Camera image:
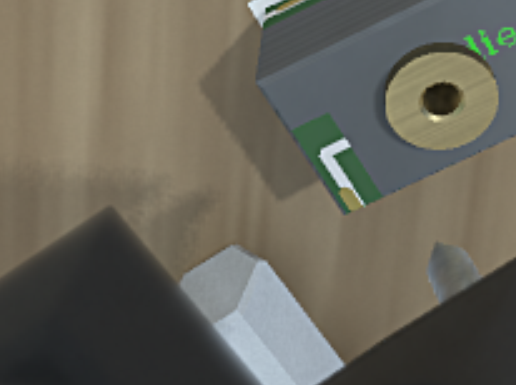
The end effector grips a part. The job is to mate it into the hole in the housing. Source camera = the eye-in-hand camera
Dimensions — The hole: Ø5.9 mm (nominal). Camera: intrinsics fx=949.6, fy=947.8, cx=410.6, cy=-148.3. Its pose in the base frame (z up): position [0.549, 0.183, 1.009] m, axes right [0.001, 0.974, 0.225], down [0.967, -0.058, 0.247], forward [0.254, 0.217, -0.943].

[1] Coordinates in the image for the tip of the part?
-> (437, 245)
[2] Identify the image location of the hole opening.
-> (442, 101)
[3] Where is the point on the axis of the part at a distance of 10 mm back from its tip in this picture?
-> (454, 278)
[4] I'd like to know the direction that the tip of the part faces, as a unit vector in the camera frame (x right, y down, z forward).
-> [-0.15, 0.06, 0.99]
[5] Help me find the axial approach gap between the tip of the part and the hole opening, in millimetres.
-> 35.2 mm
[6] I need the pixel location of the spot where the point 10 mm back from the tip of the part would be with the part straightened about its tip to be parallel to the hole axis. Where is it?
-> (446, 312)
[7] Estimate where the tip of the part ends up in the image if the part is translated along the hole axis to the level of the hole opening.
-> (414, 78)
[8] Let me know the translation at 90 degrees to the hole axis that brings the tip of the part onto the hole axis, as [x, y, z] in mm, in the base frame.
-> [4.4, 4.3, 0.3]
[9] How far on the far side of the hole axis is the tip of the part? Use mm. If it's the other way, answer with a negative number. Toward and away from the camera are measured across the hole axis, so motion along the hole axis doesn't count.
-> -5.0
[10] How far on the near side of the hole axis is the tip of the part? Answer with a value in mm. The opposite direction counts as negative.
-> 5.0
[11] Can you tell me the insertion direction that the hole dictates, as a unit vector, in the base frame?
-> [-0.08, 0.15, -0.99]
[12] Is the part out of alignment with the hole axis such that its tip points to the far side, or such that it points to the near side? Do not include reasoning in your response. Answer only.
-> far side
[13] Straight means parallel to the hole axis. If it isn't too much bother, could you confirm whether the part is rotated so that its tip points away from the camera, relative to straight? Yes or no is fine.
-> Yes
